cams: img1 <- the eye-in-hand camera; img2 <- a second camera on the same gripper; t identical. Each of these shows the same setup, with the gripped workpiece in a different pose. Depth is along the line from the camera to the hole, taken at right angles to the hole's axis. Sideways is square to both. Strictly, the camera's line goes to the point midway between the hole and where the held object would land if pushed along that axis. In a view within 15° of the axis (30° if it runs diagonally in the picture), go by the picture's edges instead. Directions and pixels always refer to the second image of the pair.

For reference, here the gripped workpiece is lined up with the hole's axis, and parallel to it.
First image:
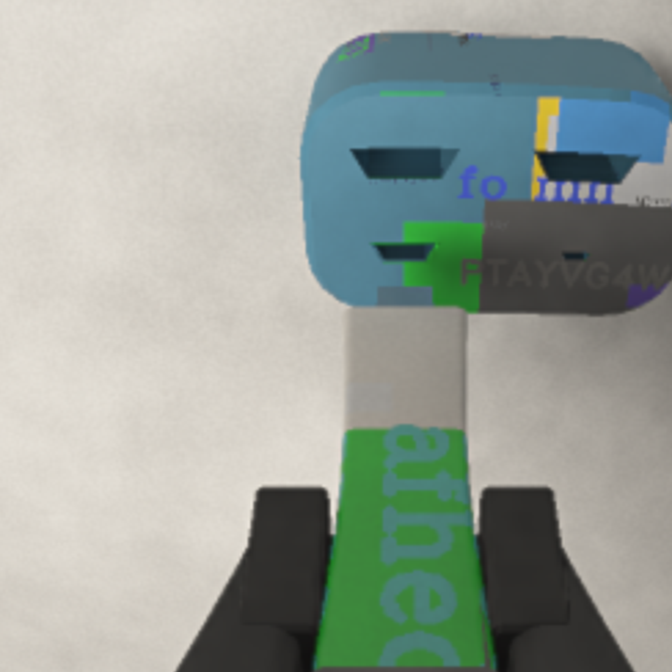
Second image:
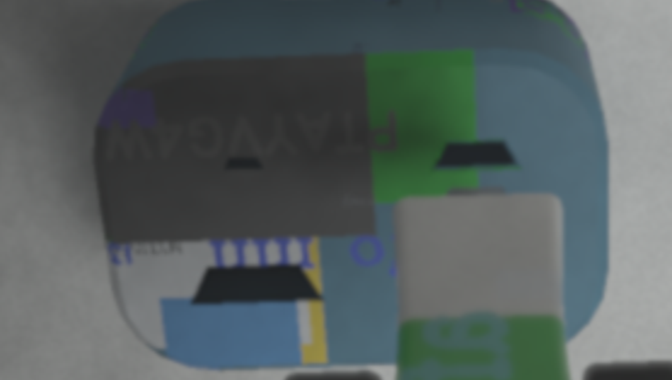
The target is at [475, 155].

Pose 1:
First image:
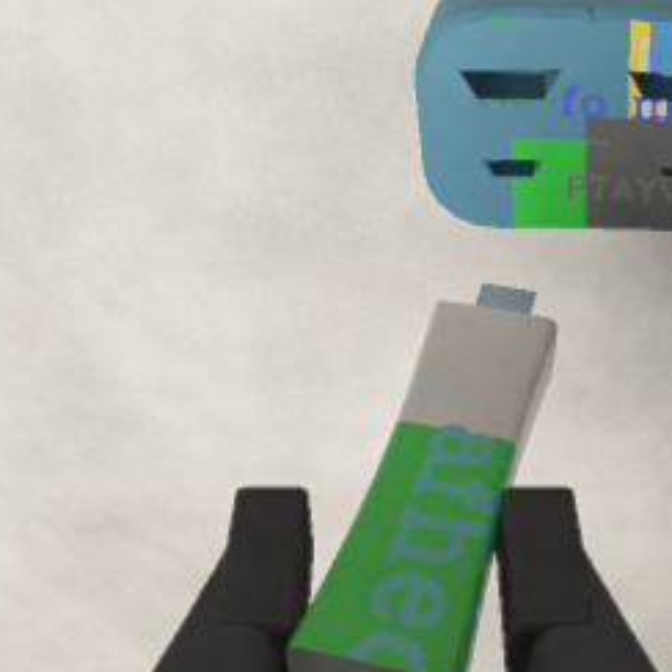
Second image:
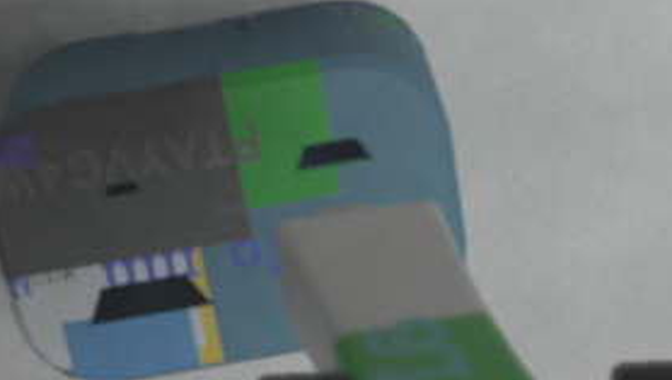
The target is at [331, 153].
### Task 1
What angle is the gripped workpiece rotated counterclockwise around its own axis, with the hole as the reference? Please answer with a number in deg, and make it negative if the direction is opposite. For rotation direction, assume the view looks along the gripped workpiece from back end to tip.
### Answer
-5

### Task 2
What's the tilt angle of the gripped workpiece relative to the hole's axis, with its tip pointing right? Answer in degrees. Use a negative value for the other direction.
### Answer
-8

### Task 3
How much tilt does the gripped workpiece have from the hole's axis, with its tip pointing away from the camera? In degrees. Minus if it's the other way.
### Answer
0

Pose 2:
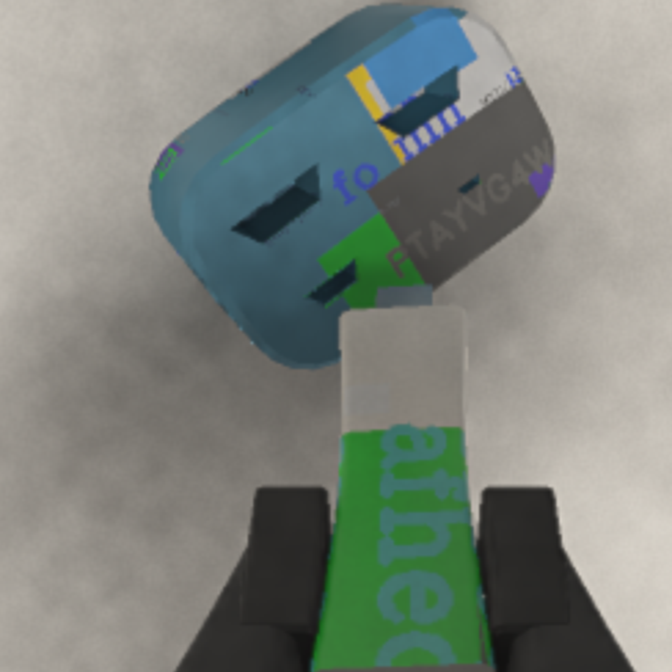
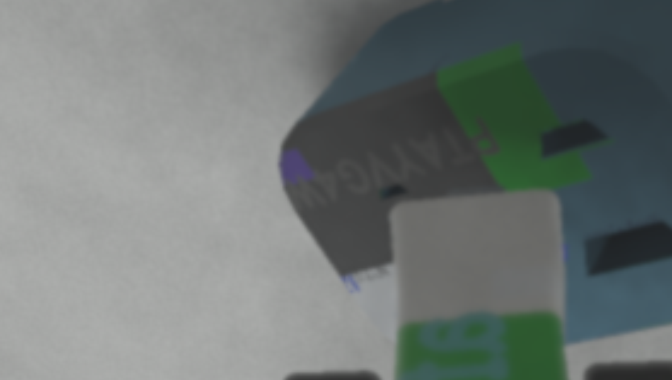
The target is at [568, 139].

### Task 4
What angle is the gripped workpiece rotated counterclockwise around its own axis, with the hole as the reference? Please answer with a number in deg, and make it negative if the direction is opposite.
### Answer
-25

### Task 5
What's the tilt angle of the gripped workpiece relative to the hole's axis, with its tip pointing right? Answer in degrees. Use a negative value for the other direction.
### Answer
-14

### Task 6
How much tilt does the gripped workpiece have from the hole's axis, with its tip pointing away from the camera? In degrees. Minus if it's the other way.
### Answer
25
